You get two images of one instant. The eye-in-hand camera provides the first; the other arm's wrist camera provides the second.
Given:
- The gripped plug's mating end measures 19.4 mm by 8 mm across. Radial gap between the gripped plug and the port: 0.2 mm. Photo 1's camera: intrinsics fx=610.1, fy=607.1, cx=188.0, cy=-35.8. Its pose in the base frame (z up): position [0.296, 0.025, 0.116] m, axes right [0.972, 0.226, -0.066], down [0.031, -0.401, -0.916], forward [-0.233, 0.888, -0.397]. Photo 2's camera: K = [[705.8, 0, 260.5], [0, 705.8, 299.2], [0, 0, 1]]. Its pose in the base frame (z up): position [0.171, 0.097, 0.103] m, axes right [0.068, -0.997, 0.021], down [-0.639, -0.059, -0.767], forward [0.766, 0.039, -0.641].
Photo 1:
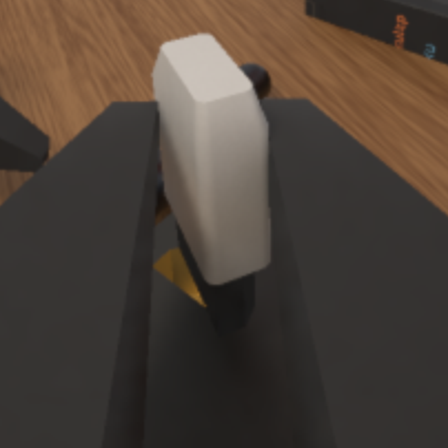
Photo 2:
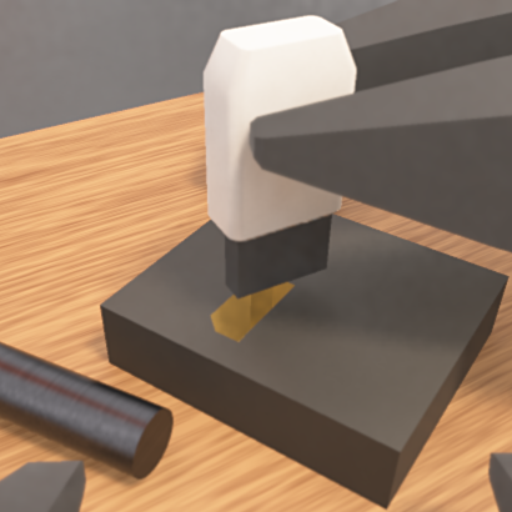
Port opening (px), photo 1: (204, 279)
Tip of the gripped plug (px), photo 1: (218, 282)
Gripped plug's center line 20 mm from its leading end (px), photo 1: (212, 196)
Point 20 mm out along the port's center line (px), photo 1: (198, 199)
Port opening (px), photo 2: (249, 304)
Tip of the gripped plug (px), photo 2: (272, 272)
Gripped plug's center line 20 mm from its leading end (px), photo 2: (276, 181)
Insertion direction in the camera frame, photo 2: [-0.02, 0.77, 0.64]
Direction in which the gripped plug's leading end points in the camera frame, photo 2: [-0.02, 0.77, 0.64]
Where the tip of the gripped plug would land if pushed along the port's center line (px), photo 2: (271, 293)
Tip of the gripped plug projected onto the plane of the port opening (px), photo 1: (219, 302)
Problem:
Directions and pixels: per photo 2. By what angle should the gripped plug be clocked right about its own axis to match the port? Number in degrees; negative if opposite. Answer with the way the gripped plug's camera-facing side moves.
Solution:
27.5
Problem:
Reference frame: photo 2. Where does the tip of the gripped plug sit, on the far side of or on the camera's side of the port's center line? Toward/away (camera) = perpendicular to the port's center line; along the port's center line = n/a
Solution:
Far side
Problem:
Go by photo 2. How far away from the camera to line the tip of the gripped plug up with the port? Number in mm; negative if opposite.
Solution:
-3
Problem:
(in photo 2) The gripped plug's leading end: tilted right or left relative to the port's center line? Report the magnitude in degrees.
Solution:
0.0°
